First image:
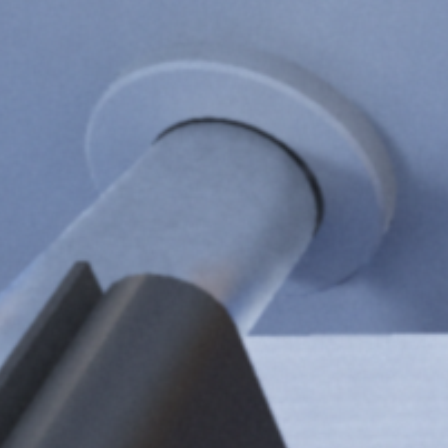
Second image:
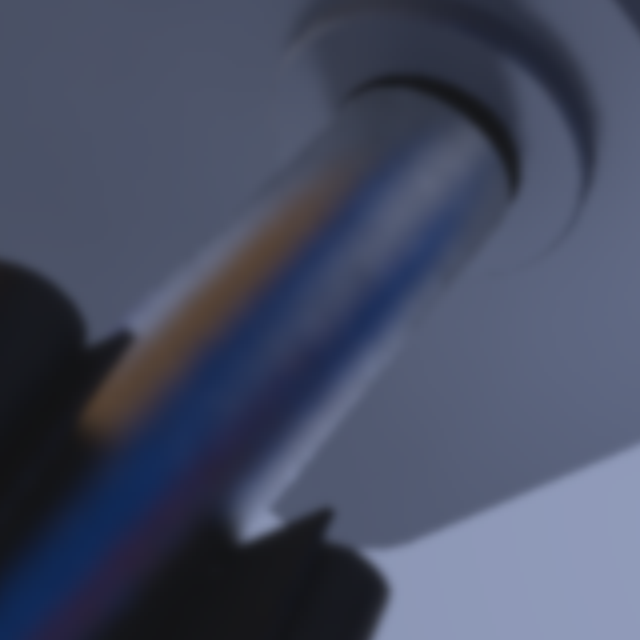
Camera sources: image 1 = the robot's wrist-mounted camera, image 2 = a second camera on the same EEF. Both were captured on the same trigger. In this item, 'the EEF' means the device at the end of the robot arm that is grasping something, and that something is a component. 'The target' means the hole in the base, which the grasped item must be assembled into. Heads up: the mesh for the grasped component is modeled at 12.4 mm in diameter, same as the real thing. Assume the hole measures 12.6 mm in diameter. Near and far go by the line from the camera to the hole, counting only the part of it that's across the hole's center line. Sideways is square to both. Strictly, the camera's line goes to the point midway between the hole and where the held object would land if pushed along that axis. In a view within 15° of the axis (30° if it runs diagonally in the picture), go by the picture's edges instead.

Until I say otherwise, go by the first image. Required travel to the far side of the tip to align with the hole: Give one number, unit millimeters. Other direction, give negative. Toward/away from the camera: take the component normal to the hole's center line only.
-0.1

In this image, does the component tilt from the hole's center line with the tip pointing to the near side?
No

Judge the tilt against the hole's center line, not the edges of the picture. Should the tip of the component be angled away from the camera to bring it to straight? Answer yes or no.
no
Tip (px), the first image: (228, 201)
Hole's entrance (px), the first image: (236, 189)
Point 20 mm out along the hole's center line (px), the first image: (126, 369)
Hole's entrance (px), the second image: (429, 155)
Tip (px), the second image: (424, 167)
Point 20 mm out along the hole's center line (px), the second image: (330, 331)
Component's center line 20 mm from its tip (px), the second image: (255, 349)
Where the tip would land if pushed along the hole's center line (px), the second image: (430, 156)
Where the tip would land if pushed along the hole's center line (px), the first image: (235, 189)
